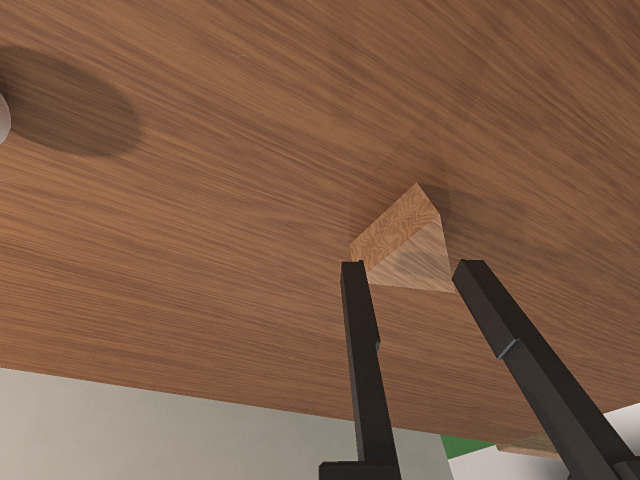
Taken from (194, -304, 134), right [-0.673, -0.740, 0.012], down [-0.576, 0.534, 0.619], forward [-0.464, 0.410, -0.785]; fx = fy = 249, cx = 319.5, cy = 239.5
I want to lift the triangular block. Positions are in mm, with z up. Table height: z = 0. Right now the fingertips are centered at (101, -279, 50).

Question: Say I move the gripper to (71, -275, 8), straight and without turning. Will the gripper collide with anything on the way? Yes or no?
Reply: Yes

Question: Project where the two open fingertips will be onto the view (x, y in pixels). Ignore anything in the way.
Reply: (374, 252) and (441, 251)

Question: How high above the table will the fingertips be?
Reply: 8 mm

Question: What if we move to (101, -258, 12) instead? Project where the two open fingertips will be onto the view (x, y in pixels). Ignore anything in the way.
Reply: (326, 243) and (397, 242)

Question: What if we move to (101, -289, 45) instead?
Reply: (377, 252) and (470, 251)

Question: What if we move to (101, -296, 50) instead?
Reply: (390, 252) and (489, 251)

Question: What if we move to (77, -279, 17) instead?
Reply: (377, 252) and (448, 252)
